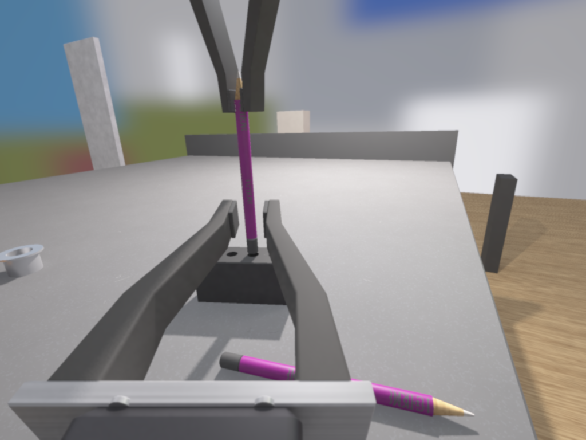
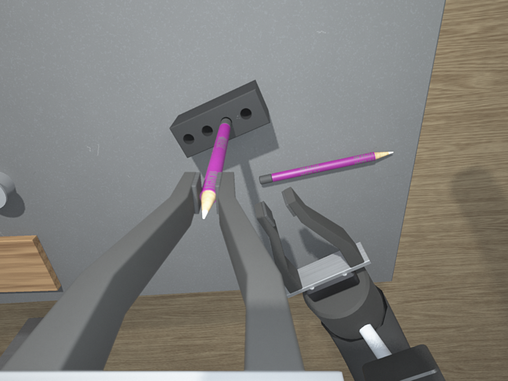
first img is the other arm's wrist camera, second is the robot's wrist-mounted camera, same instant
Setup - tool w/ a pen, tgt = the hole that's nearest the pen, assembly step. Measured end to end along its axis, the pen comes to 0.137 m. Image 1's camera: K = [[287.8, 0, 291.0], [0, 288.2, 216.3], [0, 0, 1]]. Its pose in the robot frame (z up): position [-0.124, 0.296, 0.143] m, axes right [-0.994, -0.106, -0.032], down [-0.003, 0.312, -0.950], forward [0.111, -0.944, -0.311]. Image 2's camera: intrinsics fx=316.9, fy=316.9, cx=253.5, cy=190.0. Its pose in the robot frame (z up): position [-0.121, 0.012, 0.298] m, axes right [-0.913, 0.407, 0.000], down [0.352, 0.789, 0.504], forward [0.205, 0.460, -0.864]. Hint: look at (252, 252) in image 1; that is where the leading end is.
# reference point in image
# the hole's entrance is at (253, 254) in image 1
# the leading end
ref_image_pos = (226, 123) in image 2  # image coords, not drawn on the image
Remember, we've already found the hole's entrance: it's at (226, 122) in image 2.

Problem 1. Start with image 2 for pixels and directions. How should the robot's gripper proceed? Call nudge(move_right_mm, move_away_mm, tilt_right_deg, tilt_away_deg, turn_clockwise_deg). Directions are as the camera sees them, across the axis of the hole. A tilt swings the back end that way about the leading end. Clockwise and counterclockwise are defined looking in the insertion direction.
nudge(0.0, 0.0, 0, 0, 0)
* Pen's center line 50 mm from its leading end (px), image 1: (248, 194)
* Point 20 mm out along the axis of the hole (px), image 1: (251, 232)
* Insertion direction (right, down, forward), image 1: [0.03, 0.95, 0.31]
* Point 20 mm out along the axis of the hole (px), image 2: (224, 130)
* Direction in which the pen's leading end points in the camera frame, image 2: [0.00, -0.50, 0.86]
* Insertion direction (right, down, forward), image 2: [0.00, -0.50, 0.86]
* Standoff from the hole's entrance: 1.9 mm
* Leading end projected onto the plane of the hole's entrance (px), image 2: (226, 122)
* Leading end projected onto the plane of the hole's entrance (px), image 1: (253, 254)
